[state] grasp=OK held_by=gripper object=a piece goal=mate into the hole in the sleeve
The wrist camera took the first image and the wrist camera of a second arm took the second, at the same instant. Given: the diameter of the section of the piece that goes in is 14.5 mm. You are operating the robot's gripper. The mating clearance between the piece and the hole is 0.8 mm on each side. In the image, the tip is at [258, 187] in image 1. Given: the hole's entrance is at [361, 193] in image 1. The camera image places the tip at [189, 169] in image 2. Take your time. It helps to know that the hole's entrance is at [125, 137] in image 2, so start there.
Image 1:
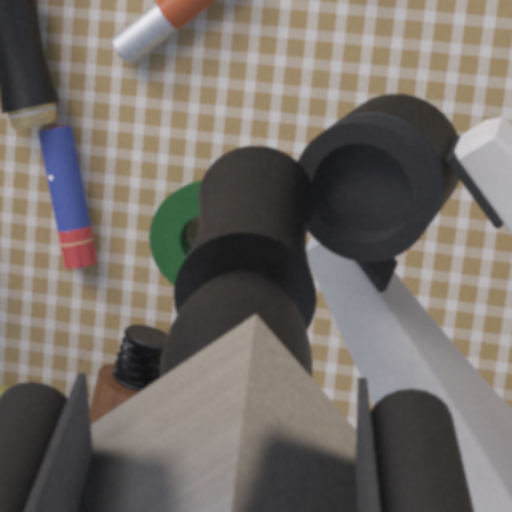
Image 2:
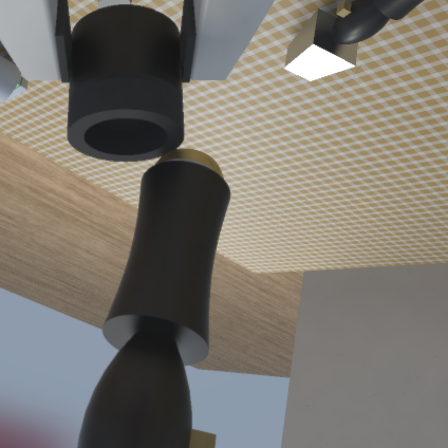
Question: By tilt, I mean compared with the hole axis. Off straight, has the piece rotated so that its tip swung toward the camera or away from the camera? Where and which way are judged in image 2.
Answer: Away from the camera
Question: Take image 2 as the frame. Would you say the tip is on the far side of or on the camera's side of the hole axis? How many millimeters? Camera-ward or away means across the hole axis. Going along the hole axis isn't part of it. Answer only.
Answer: Far side, 10.5 mm
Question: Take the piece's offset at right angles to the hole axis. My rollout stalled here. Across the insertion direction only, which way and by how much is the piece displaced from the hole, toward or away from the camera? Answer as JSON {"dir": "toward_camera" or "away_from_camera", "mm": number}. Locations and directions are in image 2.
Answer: {"dir": "away_from_camera", "mm": 10.5}
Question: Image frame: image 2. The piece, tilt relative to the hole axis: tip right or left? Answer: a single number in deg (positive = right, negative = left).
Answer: +11.7
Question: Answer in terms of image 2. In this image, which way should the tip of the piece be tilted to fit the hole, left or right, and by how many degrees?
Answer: Left, 11.7 degrees
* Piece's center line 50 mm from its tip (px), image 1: [239, 346]
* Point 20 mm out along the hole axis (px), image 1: [320, 234]
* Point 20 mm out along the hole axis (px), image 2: [125, 237]
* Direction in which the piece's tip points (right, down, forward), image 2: [0.22, -0.73, 0.64]
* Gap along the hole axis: 2.3 mm
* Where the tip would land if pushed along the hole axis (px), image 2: [189, 158]
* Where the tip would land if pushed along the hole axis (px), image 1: [263, 183]
